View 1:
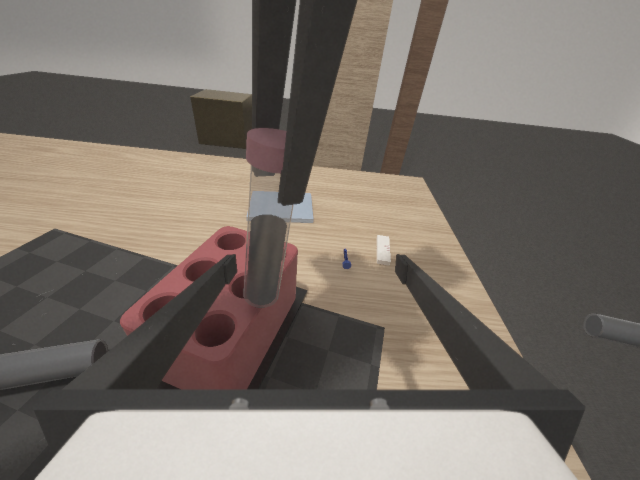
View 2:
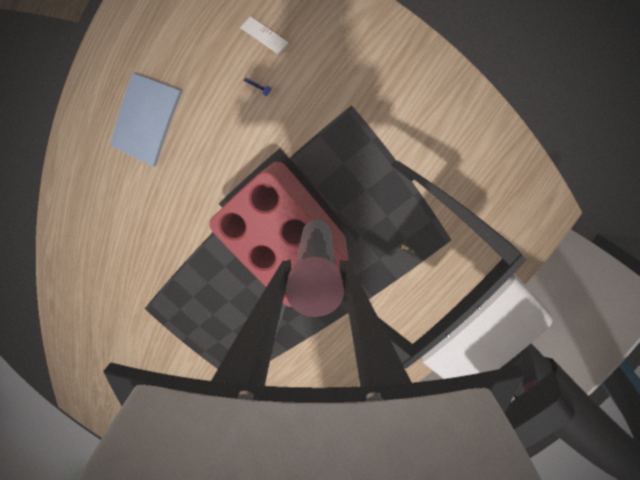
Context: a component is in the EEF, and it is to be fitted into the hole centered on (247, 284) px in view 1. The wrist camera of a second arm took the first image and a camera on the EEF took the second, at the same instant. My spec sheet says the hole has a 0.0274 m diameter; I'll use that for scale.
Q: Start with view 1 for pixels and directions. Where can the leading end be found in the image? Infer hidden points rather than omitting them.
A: [261, 295]
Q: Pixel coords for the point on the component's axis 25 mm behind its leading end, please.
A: [263, 271]
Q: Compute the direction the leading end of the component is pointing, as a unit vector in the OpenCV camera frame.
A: [-0.20, 0.79, 0.57]
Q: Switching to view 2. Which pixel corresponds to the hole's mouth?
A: [294, 232]
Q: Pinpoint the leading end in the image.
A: [316, 233]
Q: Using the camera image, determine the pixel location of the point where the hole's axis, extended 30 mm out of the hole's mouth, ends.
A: [291, 245]
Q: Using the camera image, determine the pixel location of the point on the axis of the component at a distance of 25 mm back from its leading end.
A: [316, 240]
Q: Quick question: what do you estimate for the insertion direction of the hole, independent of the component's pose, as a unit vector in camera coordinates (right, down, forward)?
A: [0.03, -0.41, 0.91]
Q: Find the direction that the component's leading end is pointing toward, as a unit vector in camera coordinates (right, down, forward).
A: [0.00, -0.31, 0.95]
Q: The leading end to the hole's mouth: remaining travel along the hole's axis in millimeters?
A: 7.6 mm
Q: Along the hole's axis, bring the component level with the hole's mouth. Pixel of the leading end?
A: [317, 230]
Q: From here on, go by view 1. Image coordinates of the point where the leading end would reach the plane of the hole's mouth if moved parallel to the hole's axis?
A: [261, 301]
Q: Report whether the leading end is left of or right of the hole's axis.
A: right
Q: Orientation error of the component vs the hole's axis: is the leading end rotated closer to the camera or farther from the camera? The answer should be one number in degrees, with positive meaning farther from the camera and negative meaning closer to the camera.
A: -0.5
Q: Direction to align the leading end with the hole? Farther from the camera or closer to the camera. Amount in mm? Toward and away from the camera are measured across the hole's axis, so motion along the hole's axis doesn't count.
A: 20.0 mm farther
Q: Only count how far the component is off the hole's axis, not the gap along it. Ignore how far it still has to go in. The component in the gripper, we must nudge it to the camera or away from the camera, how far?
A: Away from the camera, 20.0 mm.
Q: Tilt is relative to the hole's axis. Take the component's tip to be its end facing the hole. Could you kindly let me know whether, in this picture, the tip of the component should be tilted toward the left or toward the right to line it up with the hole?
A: The tip should be tilted toward the right.
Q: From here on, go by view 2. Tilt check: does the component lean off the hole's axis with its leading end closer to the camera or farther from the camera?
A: farther
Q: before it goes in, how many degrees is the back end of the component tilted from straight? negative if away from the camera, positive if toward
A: +6.8°
